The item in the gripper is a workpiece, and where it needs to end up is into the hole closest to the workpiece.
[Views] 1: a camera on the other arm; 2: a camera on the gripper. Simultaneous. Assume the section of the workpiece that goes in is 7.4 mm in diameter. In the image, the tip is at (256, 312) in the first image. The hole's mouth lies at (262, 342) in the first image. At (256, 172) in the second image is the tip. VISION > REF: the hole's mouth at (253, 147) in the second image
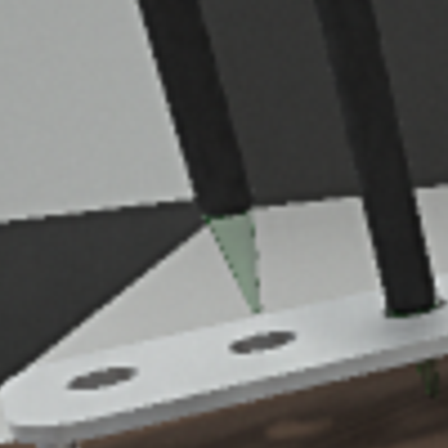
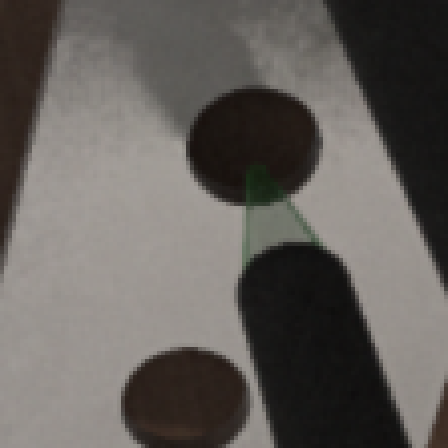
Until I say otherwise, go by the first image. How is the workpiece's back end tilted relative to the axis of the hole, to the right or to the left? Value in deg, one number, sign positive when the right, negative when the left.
0

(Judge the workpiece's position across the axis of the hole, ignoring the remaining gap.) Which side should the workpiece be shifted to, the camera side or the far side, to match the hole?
The camera side, 0.7 mm.

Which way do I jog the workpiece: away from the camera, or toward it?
toward
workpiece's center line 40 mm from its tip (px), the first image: (177, 33)
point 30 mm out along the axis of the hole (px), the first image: (205, 141)
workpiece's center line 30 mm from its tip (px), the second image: (333, 418)
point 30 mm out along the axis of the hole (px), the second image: (327, 381)
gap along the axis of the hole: 4.5 mm
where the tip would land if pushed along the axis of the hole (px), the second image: (247, 141)
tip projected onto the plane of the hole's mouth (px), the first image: (264, 340)
